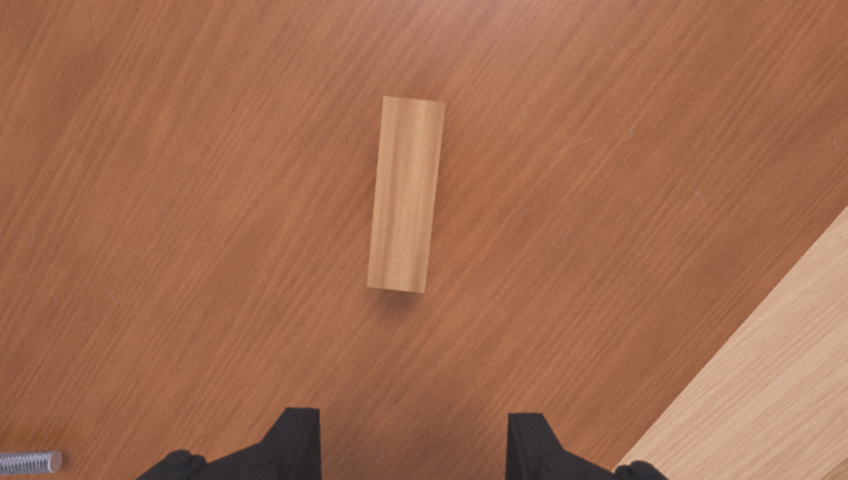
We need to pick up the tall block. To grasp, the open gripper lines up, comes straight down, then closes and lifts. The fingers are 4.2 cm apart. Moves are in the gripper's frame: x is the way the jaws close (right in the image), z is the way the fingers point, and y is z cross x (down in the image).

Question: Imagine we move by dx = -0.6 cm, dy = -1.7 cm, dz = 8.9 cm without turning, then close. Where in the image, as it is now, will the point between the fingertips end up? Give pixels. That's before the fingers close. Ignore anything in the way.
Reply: [406, 271]

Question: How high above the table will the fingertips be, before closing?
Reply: 4.3 cm

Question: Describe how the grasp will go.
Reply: It's held firmly, and lifts cleanly.
